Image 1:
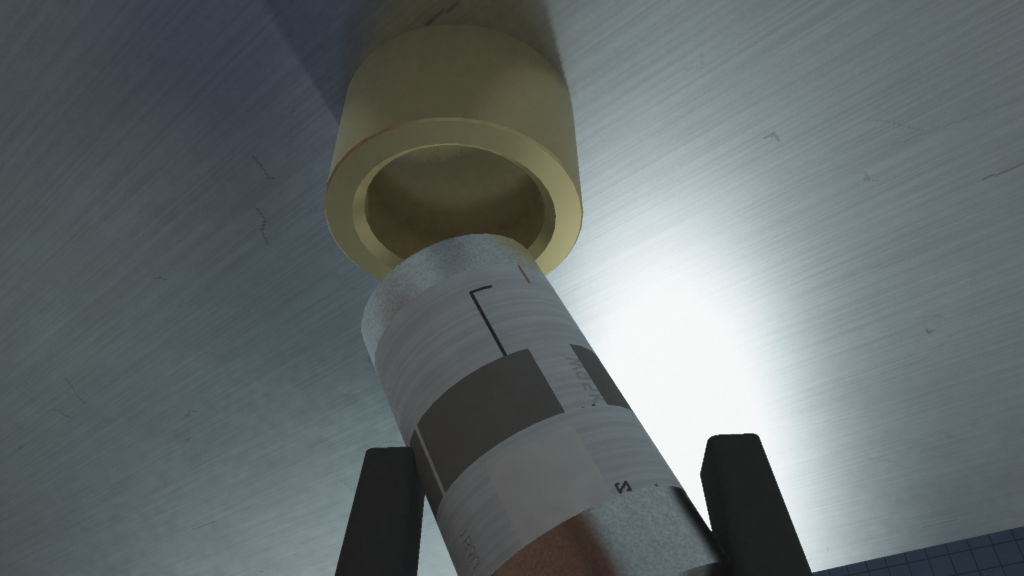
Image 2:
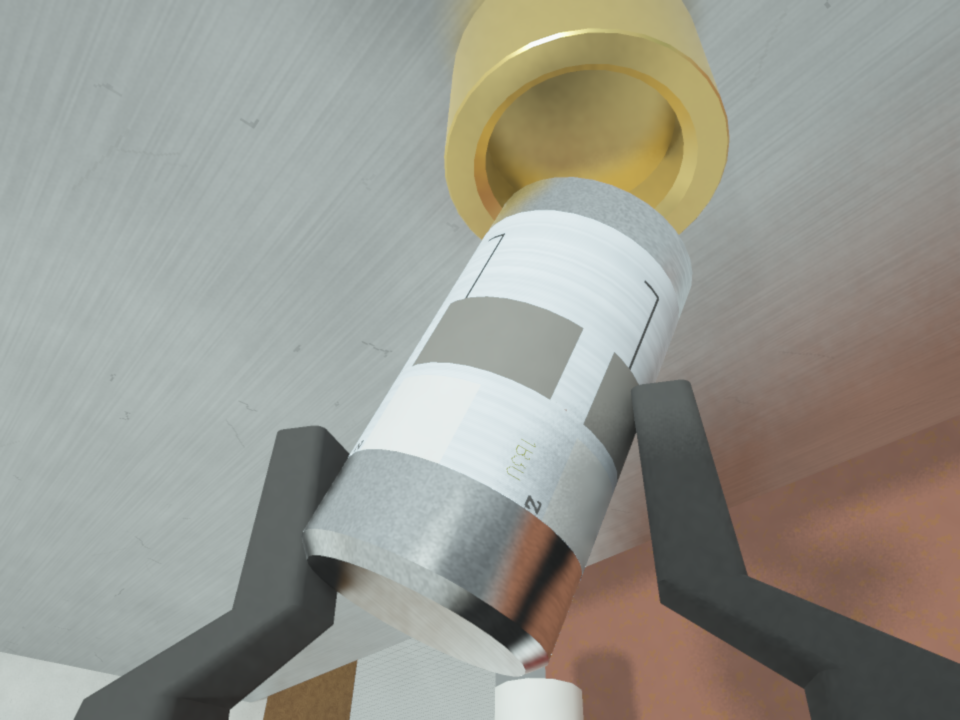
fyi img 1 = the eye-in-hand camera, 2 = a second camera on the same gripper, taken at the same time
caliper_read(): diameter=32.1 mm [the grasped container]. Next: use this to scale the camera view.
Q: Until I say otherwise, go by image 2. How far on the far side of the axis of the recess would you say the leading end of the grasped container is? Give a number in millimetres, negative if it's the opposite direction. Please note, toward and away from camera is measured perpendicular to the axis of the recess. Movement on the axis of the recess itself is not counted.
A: 1.7
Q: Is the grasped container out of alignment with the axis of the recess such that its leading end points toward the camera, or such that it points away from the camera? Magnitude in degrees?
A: 1 degree toward
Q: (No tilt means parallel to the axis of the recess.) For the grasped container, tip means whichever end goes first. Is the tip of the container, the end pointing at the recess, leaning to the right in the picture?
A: Yes
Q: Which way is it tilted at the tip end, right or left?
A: right
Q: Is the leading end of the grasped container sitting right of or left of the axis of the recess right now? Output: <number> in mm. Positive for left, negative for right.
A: -0.2
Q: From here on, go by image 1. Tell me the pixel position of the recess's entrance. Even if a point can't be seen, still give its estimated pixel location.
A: (454, 222)
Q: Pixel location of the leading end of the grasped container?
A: (448, 297)
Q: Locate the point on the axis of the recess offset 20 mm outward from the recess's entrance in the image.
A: (450, 305)
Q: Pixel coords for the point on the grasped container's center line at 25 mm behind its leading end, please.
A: (507, 411)
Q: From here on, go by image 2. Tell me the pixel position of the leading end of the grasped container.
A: (594, 251)
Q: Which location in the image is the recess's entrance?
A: (583, 170)
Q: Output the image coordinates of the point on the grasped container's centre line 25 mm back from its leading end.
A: (534, 371)
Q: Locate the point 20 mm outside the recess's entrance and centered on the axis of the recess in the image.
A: (592, 245)
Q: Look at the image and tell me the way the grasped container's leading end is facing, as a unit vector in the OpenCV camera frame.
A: [0.42, -0.76, 0.49]
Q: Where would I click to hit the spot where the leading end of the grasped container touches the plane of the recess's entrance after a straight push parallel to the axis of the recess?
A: (585, 177)
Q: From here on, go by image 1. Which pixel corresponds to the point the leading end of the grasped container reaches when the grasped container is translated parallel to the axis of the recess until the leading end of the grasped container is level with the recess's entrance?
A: (453, 216)
